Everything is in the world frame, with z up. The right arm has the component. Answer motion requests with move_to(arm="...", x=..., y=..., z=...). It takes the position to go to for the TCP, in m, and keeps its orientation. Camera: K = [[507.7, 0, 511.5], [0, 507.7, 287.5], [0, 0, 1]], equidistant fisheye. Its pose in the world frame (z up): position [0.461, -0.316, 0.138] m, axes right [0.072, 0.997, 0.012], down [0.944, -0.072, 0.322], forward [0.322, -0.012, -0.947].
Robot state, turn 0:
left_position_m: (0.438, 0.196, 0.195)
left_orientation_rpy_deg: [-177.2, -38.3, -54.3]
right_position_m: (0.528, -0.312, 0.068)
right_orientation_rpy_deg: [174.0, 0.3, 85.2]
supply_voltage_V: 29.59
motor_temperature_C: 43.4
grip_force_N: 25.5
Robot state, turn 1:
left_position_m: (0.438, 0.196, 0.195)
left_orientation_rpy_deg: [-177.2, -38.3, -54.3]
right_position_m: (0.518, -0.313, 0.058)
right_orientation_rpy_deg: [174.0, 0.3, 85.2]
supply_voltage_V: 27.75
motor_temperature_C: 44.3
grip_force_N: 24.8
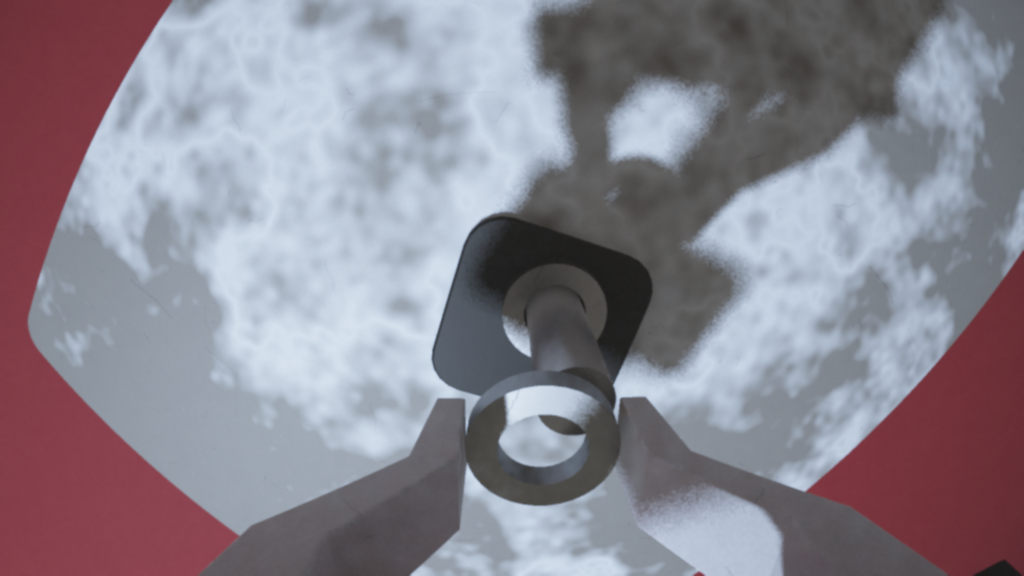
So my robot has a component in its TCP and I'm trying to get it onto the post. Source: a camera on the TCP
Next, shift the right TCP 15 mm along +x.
move_to(arm="right", x=0.533, y=-0.313, z=0.058)

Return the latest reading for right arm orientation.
[174.0, 0.3, 85.2]

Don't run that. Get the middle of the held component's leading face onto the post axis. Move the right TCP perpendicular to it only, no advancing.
move_to(arm="right", x=0.513, y=-0.306, z=0.058)
